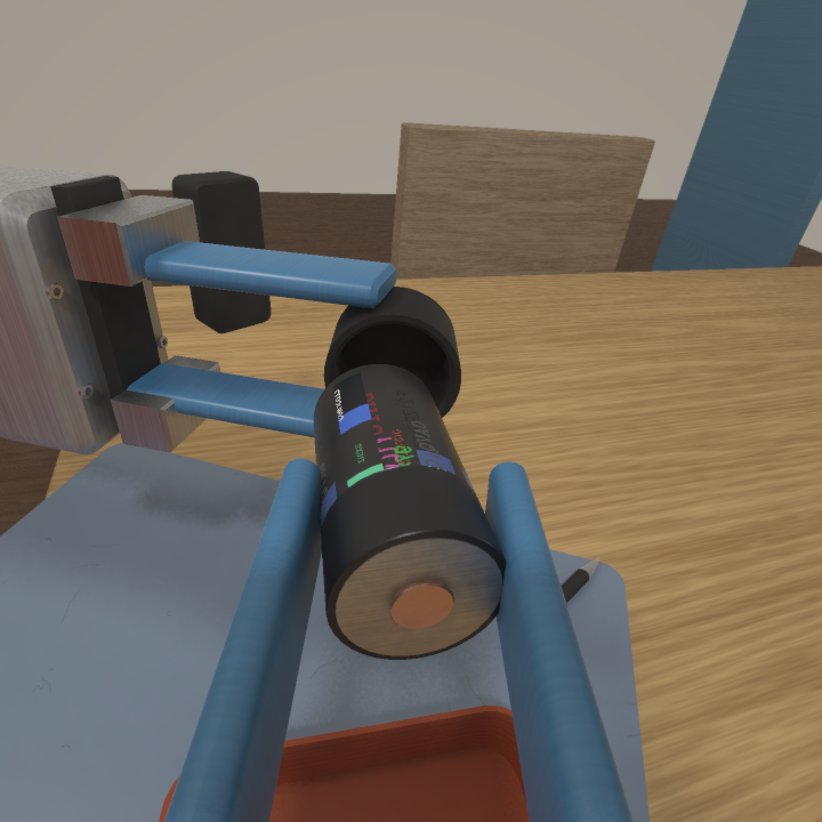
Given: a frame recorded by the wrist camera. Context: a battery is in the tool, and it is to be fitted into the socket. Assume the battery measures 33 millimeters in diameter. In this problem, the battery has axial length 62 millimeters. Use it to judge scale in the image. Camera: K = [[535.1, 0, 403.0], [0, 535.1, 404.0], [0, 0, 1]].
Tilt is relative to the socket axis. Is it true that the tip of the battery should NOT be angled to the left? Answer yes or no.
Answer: yes
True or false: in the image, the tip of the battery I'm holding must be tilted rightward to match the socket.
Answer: True
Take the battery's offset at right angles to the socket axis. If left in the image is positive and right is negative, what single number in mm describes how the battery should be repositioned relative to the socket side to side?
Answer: -4 mm
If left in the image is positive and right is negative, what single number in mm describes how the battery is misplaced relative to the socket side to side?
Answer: +4 mm
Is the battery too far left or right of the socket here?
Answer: left
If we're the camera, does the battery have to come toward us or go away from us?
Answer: toward us
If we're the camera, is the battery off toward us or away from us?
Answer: away from us
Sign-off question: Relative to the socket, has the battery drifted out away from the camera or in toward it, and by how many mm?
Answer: Out away from the camera, 5 mm
